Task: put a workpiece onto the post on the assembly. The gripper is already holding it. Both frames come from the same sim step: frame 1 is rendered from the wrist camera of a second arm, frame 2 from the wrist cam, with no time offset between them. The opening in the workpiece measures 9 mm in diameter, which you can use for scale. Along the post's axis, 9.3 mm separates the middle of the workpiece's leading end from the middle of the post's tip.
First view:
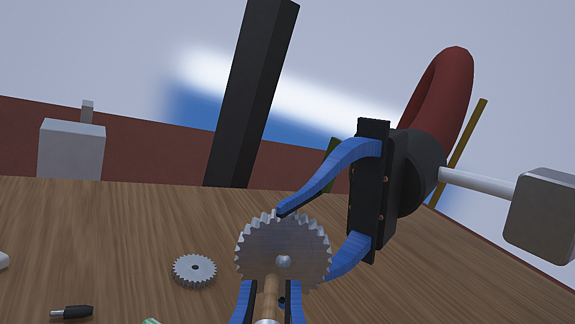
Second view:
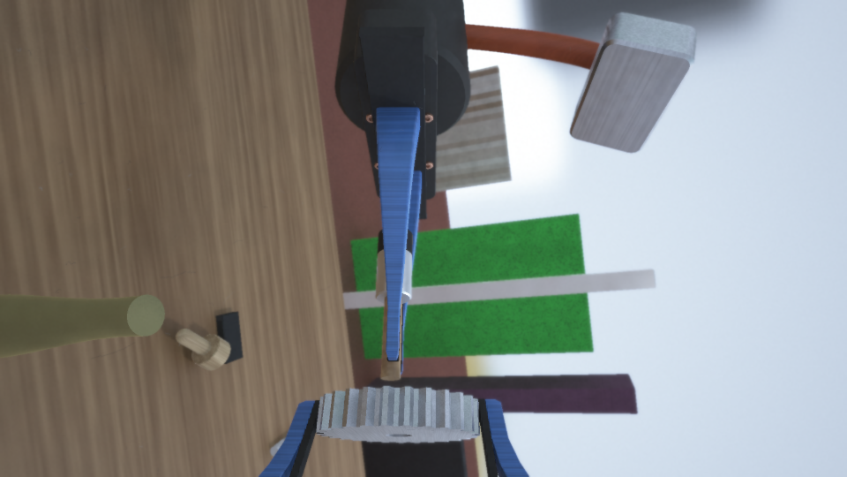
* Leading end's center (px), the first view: [283, 261]
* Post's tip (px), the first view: [272, 278]
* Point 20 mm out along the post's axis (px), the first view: [274, 255]
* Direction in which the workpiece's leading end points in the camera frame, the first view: [0.00, 0.33, -0.94]
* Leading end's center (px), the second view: [399, 402]
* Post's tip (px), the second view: [390, 378]
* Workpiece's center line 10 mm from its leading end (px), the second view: [398, 433]
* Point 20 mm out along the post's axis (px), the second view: [388, 437]
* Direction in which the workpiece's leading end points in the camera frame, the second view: [0.01, -0.87, 0.49]
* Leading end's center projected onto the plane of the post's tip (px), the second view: [400, 374]
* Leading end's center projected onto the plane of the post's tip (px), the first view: [282, 272]
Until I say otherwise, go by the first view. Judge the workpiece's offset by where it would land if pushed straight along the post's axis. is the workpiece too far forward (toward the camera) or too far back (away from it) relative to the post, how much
too far forward, 4.5 mm
